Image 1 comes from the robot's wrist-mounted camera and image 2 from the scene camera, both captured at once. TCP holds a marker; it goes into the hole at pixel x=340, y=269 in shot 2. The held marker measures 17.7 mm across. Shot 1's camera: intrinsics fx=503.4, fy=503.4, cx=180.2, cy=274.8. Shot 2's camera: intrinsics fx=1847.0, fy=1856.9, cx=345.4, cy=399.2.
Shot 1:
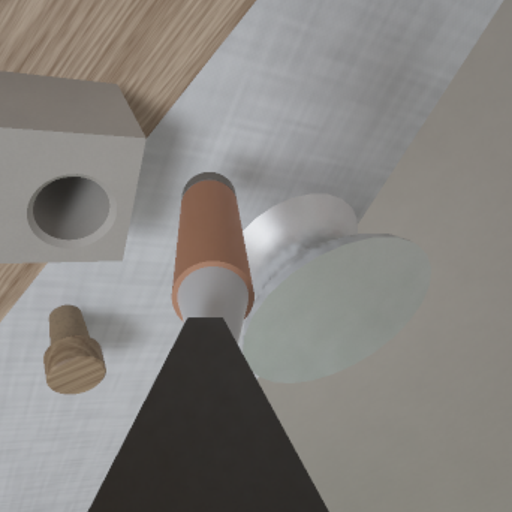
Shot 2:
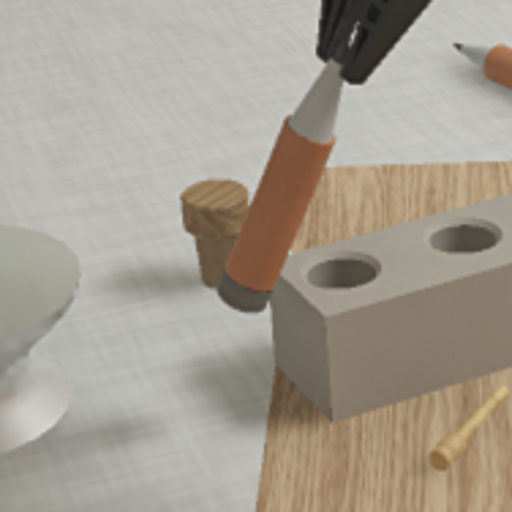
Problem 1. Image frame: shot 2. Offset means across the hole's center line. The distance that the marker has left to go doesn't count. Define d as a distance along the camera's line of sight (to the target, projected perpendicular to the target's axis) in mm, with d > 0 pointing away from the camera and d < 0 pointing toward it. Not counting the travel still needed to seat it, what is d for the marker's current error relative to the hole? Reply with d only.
-26.6
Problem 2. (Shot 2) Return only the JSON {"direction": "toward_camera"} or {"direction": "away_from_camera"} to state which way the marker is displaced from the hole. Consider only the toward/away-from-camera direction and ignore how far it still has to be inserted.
{"direction": "toward_camera"}
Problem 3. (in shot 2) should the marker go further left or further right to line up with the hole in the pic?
further right
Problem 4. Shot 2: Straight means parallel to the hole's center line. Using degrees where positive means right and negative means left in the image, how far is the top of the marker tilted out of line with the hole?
24.4°
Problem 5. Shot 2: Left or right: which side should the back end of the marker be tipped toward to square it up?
Left
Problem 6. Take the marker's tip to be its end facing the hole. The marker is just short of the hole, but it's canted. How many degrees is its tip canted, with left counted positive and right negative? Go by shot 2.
+24.4°
